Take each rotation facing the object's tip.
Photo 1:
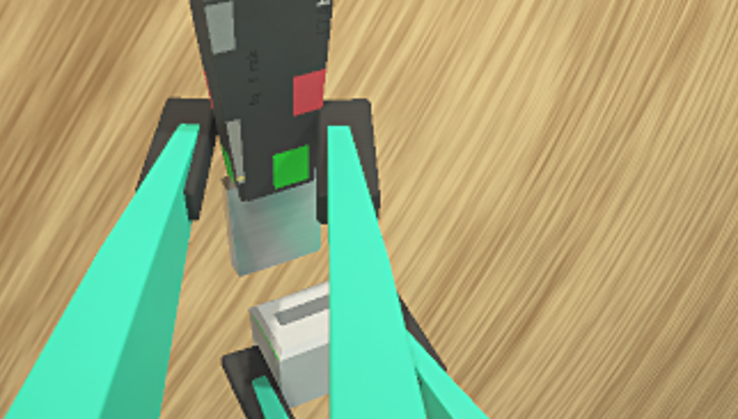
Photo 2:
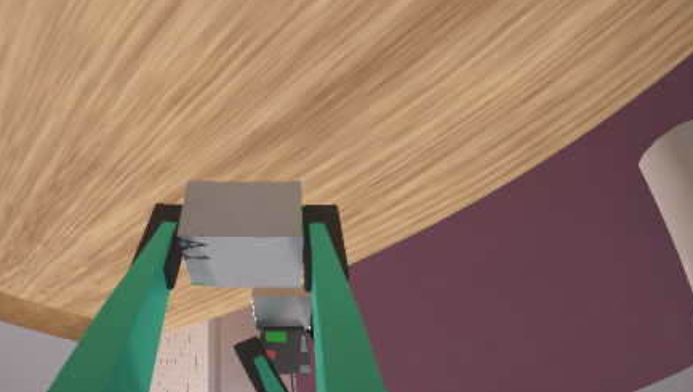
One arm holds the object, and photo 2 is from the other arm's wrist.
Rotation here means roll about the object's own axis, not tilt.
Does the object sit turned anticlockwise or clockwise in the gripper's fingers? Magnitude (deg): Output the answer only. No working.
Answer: clockwise, 27°
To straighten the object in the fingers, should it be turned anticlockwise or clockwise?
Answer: anticlockwise
